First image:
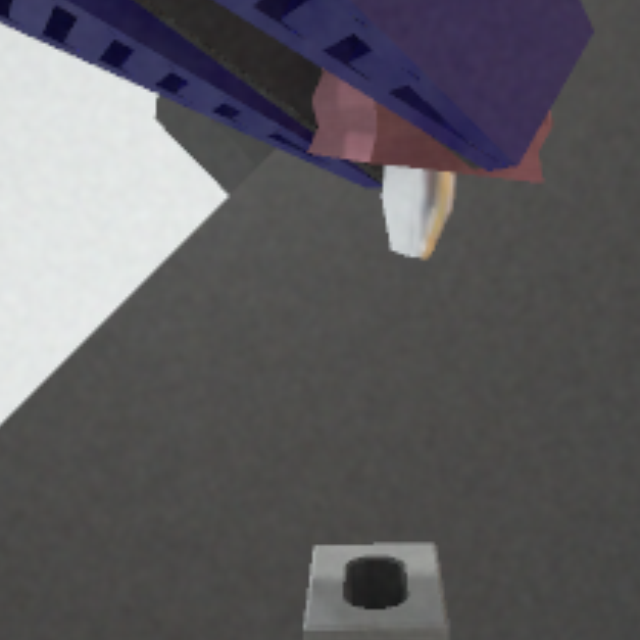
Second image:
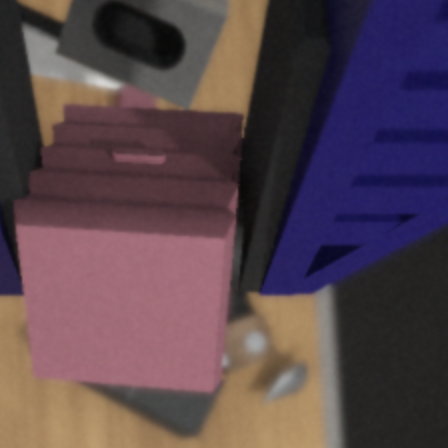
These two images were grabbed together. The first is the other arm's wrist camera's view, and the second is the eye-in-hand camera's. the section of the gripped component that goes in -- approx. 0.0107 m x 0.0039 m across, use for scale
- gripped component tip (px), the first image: [410, 253]
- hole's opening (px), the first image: [375, 580]
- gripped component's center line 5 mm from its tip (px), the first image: [416, 197]
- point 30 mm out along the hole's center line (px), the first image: [370, 263]
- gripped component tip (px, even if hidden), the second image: [159, 154]
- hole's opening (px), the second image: [139, 35]
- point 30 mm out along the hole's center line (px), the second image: [108, 94]
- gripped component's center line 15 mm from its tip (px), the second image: [142, 226]
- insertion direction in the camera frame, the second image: [0.10, -0.56, 0.82]
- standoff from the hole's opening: 29.9 mm
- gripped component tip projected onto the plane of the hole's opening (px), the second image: [178, 84]
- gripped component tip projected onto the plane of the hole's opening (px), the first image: [410, 552]
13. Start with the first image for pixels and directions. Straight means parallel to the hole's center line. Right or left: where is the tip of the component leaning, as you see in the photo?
left
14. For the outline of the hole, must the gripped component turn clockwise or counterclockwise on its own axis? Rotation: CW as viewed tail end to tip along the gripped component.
clockwise
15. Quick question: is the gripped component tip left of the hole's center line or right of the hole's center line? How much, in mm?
3.6 mm right
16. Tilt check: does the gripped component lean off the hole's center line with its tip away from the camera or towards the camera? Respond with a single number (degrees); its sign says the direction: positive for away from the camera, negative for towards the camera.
-1
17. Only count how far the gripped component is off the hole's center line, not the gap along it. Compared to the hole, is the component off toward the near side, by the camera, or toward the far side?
Toward the far side, 7.3 mm.
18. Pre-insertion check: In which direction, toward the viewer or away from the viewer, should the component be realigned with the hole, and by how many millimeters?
Toward the viewer, 7.3 mm
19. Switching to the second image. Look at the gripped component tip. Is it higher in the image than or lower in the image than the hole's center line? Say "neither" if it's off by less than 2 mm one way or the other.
lower
